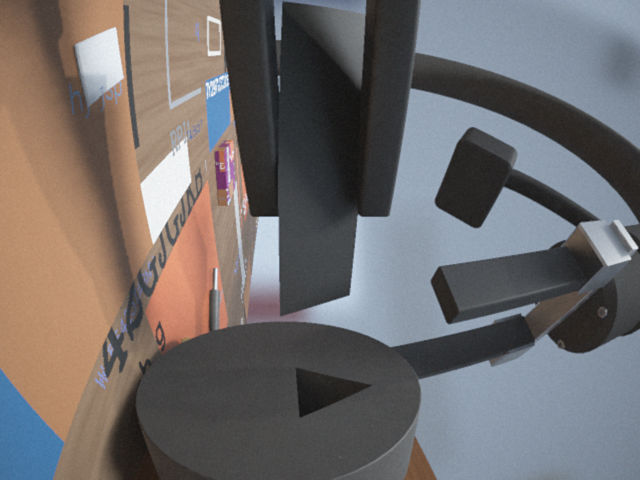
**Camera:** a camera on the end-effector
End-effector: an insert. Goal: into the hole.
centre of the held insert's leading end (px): (305, 293)
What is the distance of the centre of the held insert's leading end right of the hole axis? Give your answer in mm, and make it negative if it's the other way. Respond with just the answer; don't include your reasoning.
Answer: -5.7
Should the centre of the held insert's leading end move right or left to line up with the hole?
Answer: right
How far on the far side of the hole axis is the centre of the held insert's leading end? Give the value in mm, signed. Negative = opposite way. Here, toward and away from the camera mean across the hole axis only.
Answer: 6.9
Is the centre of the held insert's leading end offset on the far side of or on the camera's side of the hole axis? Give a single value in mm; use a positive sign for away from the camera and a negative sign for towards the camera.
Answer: 6.9
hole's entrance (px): (322, 388)
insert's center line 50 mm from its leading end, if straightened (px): (305, 141)
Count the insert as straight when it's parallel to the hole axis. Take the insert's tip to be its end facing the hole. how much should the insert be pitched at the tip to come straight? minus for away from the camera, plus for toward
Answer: +15°
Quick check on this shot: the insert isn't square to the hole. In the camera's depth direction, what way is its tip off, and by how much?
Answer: Away from the camera, 15°
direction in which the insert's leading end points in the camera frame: [-0.04, 0.90, 0.44]
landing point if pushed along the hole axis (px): (307, 378)
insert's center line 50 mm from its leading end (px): (310, 143)
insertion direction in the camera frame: [0.00, 0.98, 0.19]
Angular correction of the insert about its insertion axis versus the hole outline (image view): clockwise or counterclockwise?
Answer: counterclockwise
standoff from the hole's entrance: 33.9 mm
